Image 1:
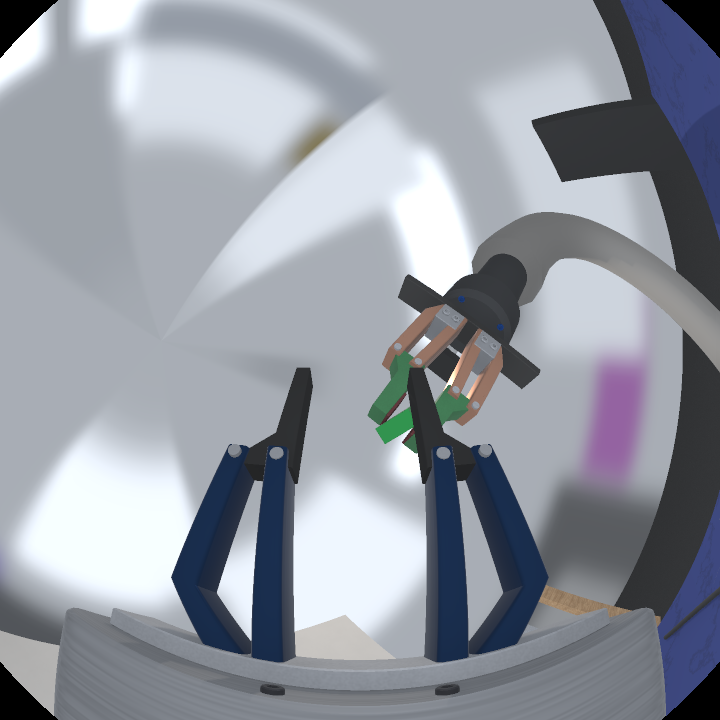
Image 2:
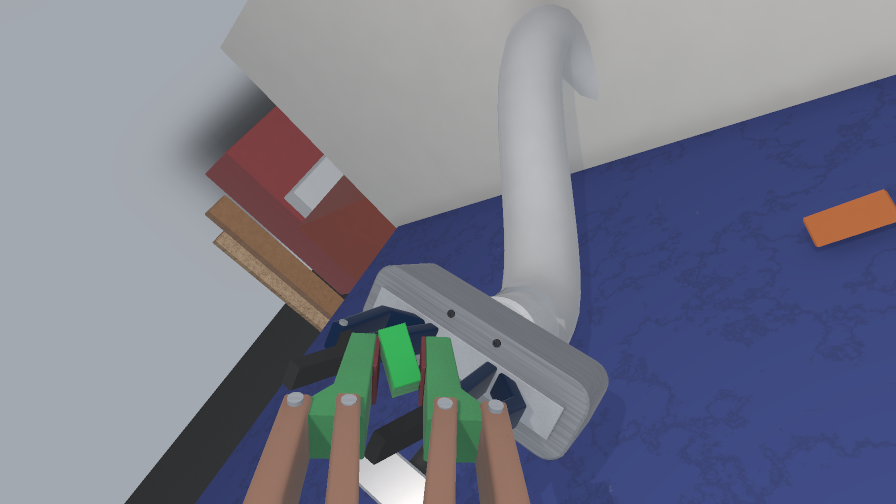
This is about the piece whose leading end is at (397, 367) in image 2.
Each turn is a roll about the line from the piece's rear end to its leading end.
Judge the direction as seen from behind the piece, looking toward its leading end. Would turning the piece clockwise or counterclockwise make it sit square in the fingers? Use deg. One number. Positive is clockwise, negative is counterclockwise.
20
